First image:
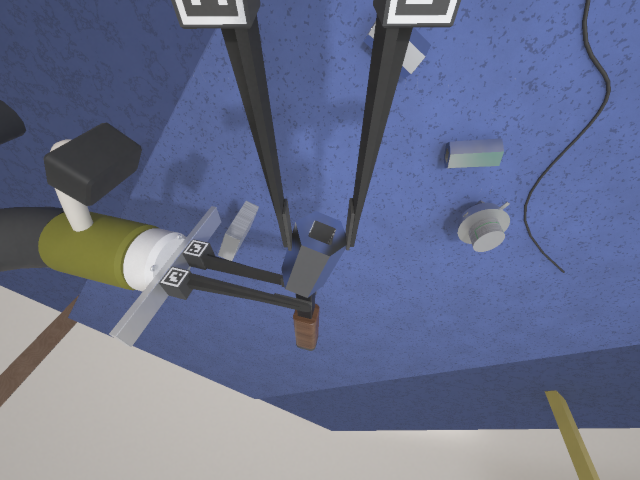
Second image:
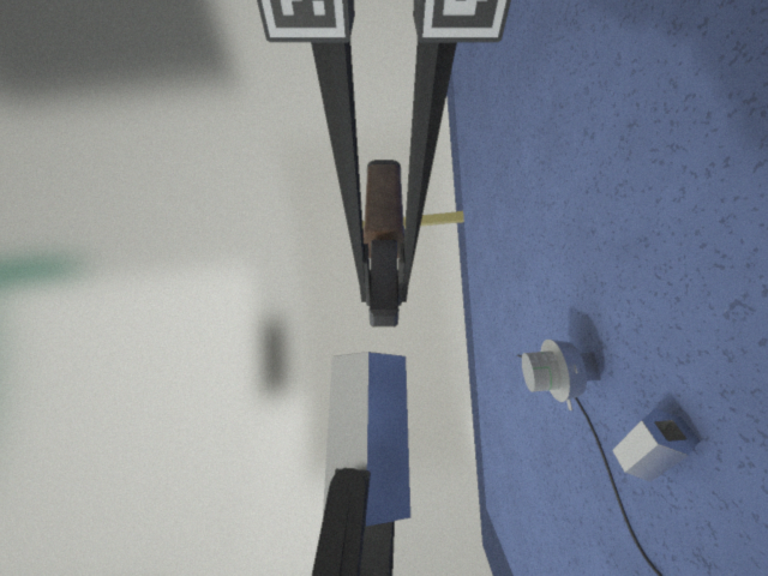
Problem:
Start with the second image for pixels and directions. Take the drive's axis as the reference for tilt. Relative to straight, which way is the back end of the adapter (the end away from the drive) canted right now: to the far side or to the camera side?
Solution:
Far side
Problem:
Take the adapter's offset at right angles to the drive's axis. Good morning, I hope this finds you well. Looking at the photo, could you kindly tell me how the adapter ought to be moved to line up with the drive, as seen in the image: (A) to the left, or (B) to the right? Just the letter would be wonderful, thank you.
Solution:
B
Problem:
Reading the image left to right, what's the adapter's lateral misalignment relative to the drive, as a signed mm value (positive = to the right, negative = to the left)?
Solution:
-5.6 mm
